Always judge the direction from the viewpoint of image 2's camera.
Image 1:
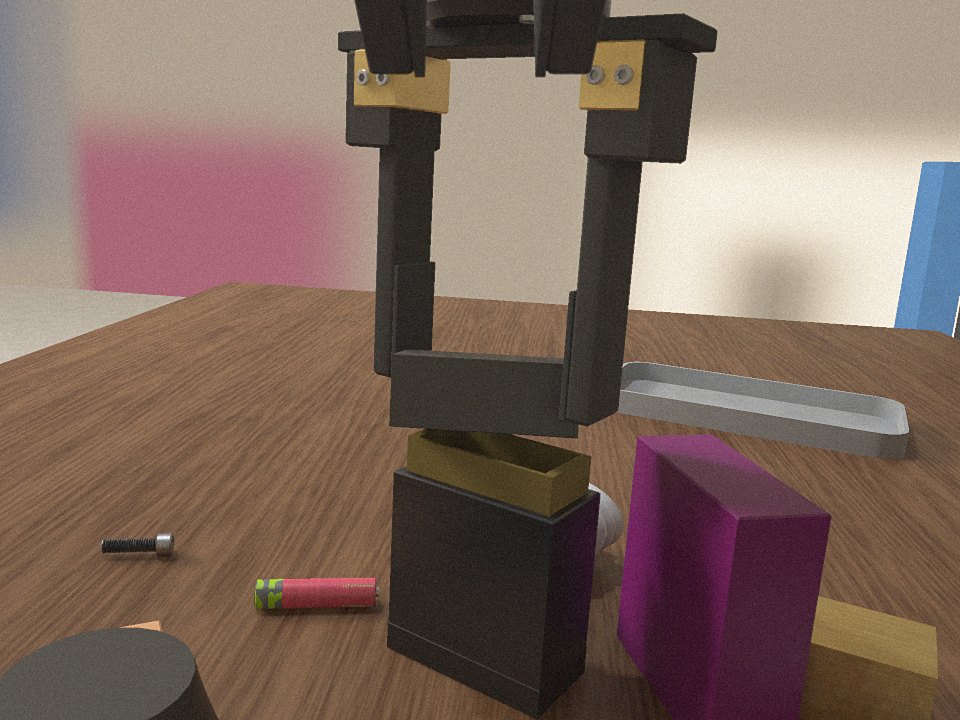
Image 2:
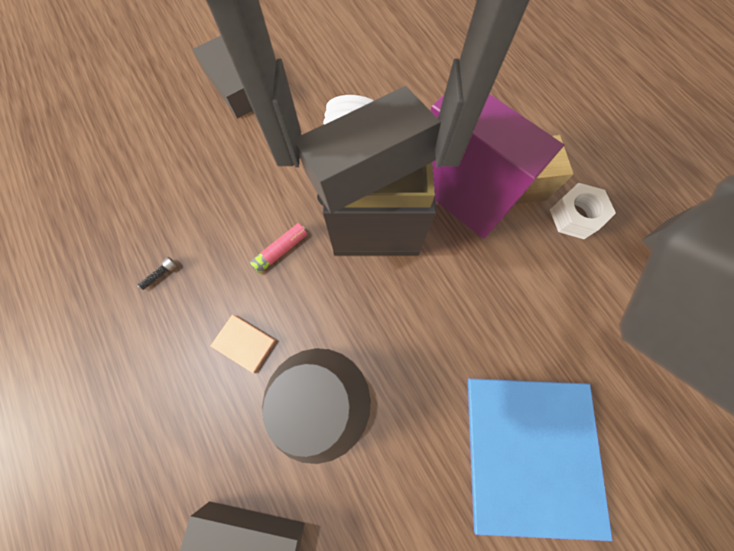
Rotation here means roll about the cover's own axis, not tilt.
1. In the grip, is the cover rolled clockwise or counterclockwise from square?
Counterclockwise
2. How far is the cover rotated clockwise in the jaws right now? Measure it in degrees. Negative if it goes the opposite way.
-29
